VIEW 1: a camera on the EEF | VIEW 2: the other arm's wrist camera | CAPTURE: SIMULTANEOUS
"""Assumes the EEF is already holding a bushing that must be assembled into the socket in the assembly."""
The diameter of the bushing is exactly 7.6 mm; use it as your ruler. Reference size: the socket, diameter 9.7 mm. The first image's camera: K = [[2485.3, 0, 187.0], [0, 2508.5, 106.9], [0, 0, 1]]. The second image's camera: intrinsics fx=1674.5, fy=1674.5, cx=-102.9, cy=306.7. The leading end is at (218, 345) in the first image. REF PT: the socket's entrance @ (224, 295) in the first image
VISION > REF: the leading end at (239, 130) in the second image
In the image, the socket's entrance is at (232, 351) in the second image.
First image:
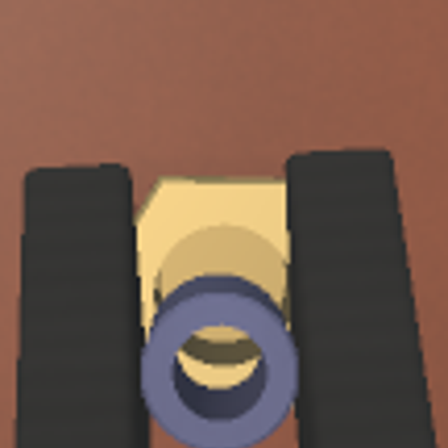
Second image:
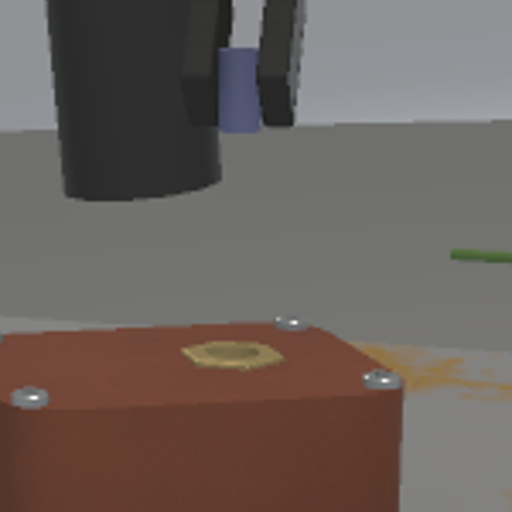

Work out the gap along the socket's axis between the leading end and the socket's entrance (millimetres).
39.9 mm

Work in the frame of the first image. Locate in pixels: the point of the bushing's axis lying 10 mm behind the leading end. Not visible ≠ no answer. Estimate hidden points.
(219, 364)

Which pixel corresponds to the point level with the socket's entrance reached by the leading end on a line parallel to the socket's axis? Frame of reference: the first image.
(215, 290)

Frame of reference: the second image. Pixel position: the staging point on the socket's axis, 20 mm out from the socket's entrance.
(234, 242)

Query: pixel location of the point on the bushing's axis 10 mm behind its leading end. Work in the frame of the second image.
(240, 73)

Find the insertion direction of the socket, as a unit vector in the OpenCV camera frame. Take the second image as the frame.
[0.02, 0.98, 0.21]

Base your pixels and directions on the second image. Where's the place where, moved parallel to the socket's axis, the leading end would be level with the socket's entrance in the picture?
(235, 352)

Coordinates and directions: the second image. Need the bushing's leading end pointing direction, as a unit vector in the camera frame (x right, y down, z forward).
[0.02, 0.98, 0.21]

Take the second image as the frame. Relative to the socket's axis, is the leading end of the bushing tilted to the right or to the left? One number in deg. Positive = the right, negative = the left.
0

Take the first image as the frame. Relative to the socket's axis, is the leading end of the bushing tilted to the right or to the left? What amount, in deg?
0 degrees
